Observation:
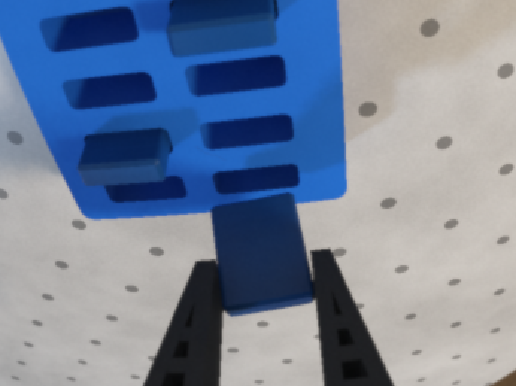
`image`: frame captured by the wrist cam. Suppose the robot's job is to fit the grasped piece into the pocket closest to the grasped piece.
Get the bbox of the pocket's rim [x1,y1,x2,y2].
[211, 163, 300, 195]

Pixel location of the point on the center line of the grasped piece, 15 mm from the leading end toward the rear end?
[262, 260]

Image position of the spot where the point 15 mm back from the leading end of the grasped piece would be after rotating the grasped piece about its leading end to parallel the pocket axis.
[253, 253]

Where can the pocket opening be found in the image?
[256, 179]

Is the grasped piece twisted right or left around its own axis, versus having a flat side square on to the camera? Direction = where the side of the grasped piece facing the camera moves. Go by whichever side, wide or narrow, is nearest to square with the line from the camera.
left

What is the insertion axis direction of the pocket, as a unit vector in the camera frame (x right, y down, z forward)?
[-0.02, -0.53, 0.85]

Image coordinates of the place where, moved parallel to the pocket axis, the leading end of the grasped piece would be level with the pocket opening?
[252, 180]

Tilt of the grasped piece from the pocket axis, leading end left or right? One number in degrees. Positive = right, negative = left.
-8

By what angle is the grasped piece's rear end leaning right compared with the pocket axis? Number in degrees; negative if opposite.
8

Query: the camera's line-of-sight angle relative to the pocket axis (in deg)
45

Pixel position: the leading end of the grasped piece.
[252, 204]

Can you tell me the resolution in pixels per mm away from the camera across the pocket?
2.8

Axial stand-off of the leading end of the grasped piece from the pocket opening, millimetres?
8.1 mm

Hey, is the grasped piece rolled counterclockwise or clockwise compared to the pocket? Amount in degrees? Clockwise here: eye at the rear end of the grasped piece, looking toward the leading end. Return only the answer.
0°

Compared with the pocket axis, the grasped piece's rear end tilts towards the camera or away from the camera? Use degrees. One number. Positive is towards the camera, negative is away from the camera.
-14

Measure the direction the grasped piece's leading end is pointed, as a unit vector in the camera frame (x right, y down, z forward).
[-0.15, -0.71, 0.69]
